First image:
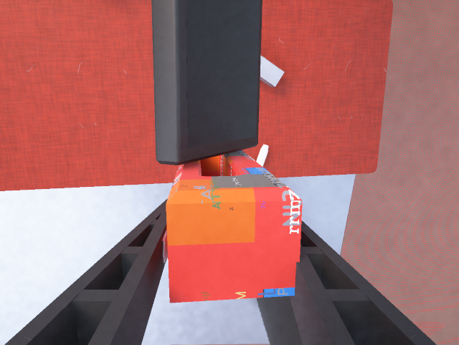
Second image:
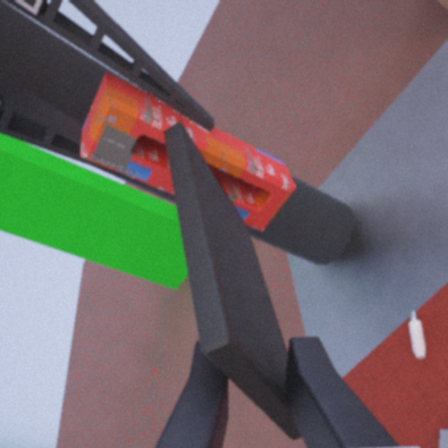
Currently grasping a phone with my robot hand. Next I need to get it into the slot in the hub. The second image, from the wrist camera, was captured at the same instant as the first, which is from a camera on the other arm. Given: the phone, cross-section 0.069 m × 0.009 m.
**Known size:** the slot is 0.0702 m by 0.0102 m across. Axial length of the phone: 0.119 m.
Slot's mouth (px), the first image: (213, 157)
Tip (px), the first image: (218, 153)
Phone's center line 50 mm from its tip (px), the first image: (219, 16)
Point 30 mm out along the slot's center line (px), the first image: (212, 76)
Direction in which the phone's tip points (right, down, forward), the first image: [-0.01, 0.98, 0.18]
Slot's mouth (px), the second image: (205, 175)
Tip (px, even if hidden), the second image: (209, 184)
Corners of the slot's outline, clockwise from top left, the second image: (141, 134), (271, 195), (259, 210), (131, 154)
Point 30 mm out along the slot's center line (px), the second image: (216, 214)
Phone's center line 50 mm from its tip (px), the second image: (228, 254)
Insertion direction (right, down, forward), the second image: [-0.16, -0.73, 0.66]
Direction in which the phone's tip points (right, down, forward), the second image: [-0.16, -0.74, 0.65]
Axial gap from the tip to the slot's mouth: 1.3 mm
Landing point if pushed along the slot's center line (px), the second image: (209, 182)
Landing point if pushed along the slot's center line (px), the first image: (218, 156)
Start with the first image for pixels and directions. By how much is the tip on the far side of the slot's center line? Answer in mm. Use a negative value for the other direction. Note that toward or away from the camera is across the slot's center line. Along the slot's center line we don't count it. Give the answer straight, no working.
3.5
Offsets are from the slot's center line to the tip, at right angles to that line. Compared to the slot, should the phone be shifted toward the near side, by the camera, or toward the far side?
Toward the near side, 3.5 mm.
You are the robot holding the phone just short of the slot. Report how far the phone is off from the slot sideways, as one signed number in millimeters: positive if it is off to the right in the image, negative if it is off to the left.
+2.0 mm
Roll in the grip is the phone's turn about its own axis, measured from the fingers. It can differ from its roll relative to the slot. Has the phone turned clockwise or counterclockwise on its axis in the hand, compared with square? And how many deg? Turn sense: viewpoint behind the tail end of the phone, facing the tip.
Counterclockwise, 27 degrees
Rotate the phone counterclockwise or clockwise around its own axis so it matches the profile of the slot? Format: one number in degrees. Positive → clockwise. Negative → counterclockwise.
-31
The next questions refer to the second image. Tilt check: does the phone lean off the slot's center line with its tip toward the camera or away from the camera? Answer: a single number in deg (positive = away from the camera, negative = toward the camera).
-1
